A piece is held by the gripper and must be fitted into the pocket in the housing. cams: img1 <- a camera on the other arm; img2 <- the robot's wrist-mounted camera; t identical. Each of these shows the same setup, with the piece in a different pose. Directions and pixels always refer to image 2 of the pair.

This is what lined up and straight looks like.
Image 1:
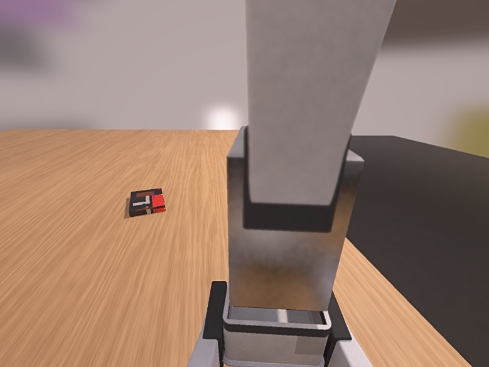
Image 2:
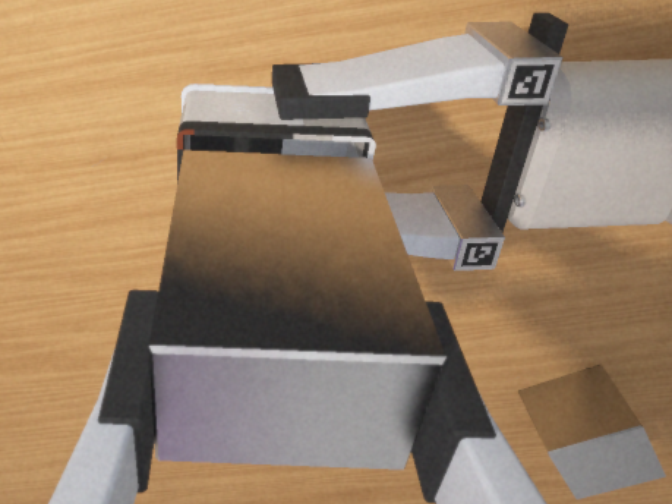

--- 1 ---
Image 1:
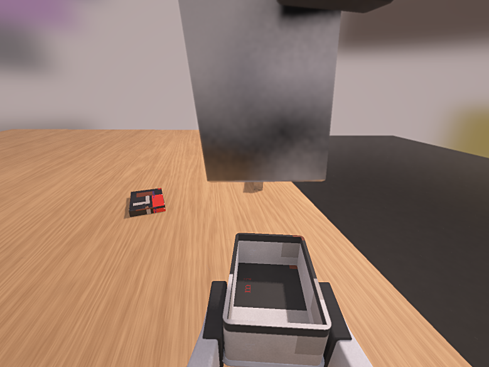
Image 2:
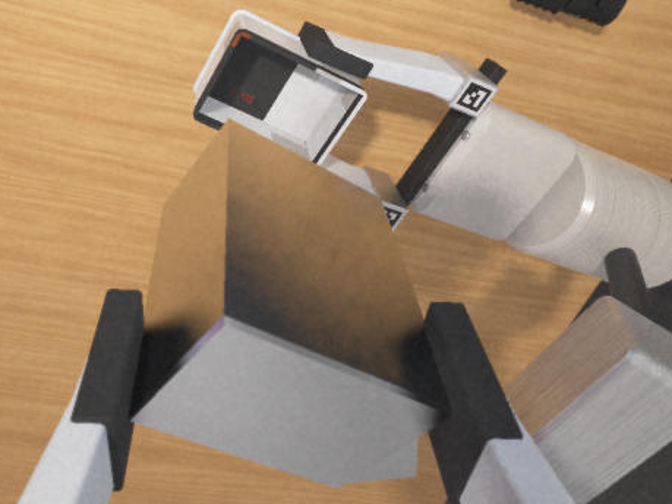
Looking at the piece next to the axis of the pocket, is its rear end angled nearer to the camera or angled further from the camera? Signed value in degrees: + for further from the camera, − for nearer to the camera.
5
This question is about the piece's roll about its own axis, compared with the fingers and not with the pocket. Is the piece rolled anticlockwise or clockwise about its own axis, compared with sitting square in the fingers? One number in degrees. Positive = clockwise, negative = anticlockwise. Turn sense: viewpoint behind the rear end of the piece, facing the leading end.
30
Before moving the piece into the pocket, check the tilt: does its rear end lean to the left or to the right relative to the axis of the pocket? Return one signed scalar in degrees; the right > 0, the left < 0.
-2
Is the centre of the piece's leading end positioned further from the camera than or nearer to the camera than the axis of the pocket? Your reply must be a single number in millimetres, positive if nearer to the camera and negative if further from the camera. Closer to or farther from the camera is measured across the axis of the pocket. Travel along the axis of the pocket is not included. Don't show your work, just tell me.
-1
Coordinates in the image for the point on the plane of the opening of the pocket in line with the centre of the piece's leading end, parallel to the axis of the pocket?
(260, 111)

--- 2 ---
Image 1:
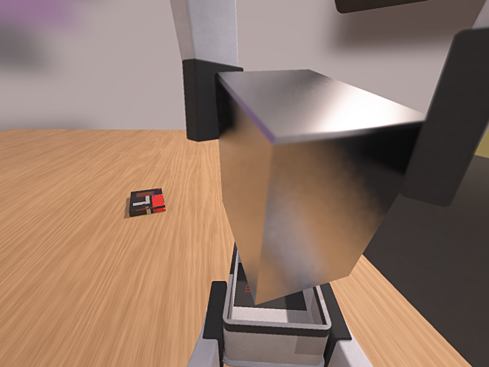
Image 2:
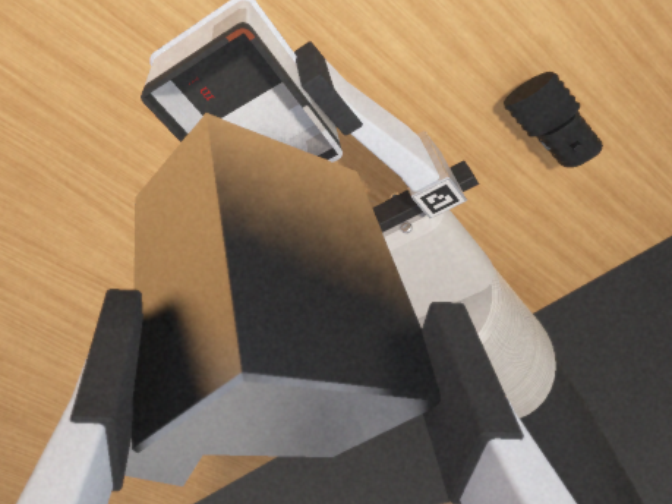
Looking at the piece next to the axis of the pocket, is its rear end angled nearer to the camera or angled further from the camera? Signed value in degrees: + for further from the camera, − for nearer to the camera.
11
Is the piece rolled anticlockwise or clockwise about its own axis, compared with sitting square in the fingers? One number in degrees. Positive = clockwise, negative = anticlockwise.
33
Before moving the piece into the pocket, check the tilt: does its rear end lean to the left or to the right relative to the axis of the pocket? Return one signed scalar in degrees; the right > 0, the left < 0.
9
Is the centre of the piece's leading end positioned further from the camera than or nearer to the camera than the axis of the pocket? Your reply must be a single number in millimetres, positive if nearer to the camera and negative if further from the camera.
-3
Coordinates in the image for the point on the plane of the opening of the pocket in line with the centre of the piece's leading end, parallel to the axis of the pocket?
(248, 133)

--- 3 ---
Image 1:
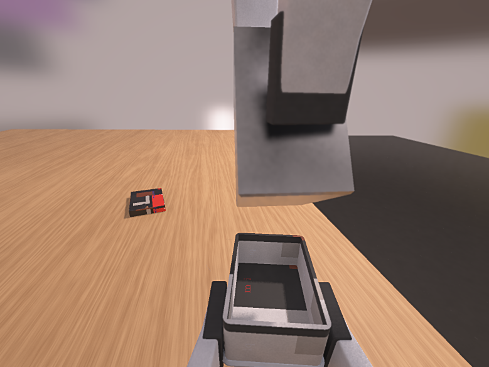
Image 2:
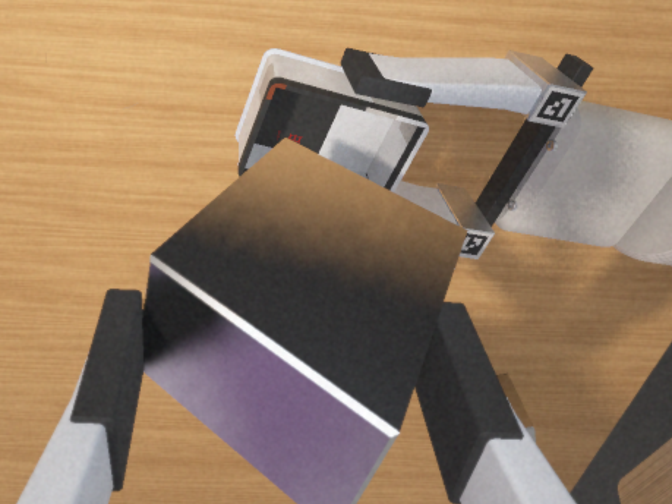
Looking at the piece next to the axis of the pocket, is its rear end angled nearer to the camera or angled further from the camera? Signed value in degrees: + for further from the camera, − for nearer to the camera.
-15
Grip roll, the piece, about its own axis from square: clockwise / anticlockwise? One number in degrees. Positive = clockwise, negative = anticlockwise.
9
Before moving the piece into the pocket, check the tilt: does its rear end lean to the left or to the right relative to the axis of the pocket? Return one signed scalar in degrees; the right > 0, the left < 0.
-29
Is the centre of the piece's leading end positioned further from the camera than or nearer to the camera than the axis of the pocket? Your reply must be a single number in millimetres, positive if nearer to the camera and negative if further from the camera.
1
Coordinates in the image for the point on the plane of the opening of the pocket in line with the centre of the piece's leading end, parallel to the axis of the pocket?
(331, 150)
